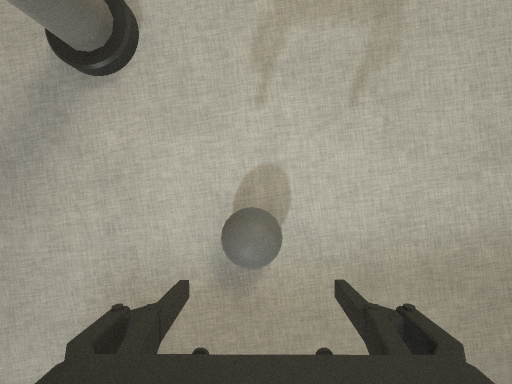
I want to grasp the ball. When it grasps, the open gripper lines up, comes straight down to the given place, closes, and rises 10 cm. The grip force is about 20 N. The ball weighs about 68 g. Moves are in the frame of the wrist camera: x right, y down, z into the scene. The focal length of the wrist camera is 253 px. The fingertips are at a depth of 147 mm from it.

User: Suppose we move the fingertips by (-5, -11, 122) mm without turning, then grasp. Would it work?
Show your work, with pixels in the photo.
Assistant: Open fingertips: (214, 234) and (293, 234)
Their height above the table: 12 mm
Way in: clear.
The fingers overlap it by 48 mm from their tips.
Width at the pads: 60 mm
Once gripped, the pads press on it head-on.
Weight: about 68 g
Center of mass: (251, 237), 1 mm horizontally from the middle of where it's gripped
The pads can hold that.
Answer: Yes.

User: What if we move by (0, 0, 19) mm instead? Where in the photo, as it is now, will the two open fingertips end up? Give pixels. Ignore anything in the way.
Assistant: (197, 278) and (325, 277)

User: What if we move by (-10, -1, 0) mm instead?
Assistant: (172, 287) and (317, 286)

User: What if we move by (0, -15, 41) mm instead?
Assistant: (203, 247) and (317, 246)
